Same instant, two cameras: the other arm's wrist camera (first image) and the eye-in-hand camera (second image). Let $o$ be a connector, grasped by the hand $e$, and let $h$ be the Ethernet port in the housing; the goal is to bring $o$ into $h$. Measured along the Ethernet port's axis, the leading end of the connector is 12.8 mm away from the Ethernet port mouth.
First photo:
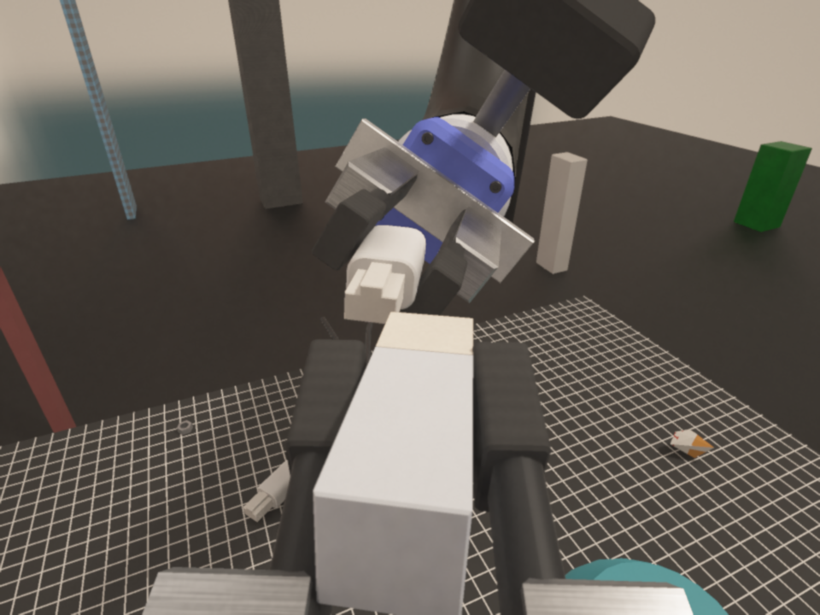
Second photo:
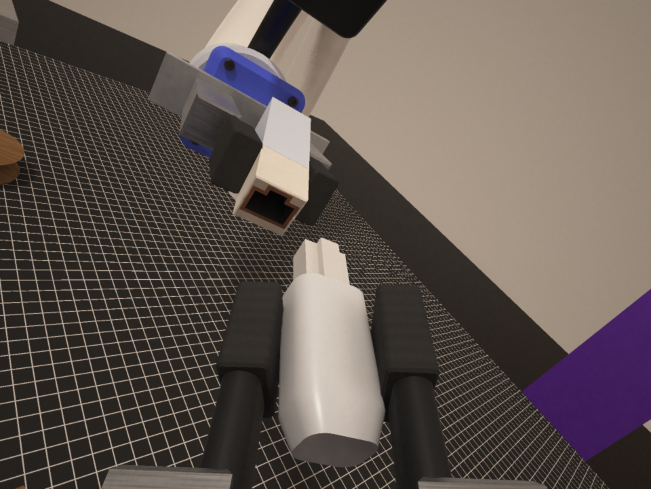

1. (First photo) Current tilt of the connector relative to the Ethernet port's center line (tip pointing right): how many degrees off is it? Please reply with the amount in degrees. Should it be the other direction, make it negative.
+2
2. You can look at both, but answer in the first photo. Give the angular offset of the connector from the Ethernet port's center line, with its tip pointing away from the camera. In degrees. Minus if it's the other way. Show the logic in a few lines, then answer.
Tip at (370, 309)
30 mm back along its center line: (389, 263)
If it were straight, that would be at (390, 271)
The difference has a component of 7.2 px towards the camera
At about 3.45 px/mm, that's 7.2 / 3.45 = 2.1 mm
Its tail end leans asin(2.1 / 30) = 4° that way, so its tip points away from the camera
Final answer: +4
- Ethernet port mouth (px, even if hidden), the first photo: (429, 350)
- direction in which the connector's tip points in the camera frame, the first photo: [-0.12, 0.41, -0.90]
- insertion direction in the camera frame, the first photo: [-0.14, 0.34, -0.93]
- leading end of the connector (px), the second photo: (319, 255)
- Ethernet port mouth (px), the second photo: (269, 208)
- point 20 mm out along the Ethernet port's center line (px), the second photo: (261, 260)
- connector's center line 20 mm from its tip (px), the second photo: (323, 314)
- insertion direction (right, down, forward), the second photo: [0.00, -0.67, 0.74]
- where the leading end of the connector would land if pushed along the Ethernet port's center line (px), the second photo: (319, 223)
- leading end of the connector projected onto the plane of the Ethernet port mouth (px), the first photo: (357, 331)
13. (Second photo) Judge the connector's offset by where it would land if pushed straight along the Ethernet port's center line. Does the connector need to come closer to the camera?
Yes.
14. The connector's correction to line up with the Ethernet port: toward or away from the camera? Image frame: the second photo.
Toward
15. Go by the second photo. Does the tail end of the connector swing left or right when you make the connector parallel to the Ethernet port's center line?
left
